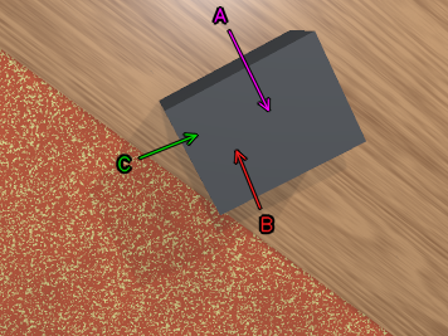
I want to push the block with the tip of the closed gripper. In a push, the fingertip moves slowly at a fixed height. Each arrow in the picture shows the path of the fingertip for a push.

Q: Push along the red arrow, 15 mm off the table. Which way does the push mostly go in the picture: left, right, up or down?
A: up

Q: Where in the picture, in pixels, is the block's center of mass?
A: (256, 119)

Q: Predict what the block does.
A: It slides, and turns clockwise by about 20° (seen from above).
